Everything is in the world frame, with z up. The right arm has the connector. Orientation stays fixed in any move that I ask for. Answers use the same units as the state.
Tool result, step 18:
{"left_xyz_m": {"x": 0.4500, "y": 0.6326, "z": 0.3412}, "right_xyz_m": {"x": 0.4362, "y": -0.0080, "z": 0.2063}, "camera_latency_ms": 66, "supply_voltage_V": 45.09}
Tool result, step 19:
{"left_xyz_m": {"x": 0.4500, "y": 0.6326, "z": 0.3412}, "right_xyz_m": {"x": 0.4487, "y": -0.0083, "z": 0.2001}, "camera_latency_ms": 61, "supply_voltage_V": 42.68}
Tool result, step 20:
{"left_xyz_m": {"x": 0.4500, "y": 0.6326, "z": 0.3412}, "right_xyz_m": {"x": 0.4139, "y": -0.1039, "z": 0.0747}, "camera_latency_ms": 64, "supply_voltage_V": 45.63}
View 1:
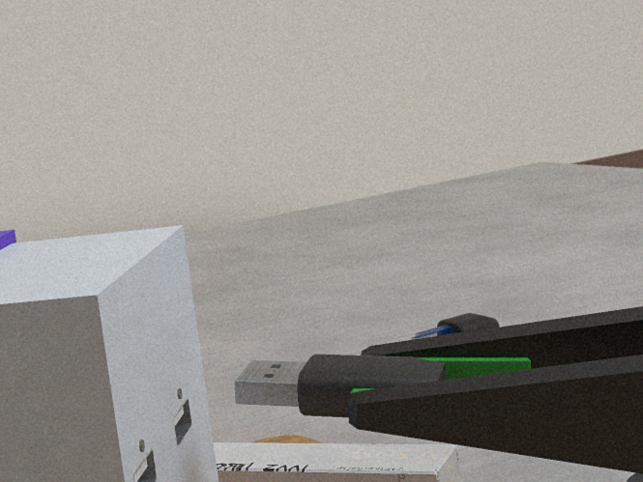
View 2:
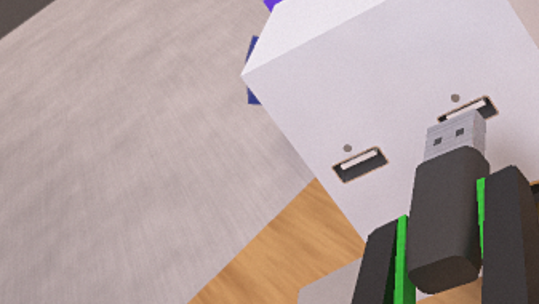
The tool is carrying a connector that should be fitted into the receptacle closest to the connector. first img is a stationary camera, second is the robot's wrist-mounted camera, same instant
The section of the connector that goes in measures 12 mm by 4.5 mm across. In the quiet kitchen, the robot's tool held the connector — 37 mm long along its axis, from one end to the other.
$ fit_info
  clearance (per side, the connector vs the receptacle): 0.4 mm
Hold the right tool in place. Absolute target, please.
{"x": 0.4139, "y": -0.1039, "z": 0.0747}
